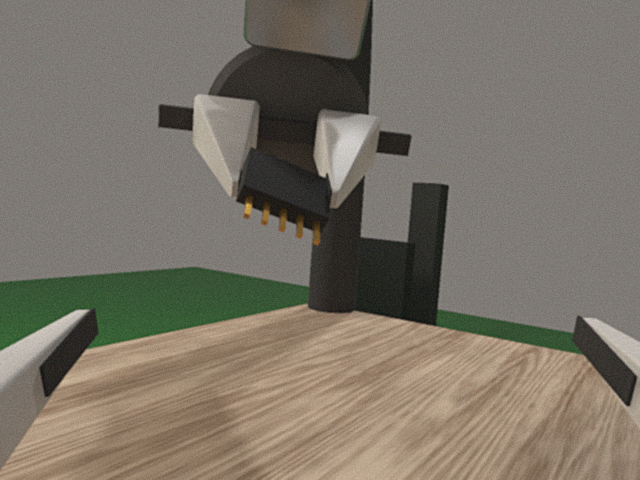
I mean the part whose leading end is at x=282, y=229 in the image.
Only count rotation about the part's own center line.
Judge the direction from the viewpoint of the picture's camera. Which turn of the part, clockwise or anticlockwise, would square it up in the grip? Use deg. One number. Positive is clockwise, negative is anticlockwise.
-18
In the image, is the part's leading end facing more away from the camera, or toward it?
Toward
